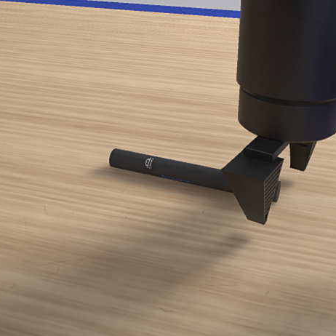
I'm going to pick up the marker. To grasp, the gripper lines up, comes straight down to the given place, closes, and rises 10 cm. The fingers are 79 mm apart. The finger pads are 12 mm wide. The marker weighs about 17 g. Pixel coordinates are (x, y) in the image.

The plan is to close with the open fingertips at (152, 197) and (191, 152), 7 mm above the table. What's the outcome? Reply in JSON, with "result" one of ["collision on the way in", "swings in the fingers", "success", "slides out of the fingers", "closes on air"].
{"result": "success"}
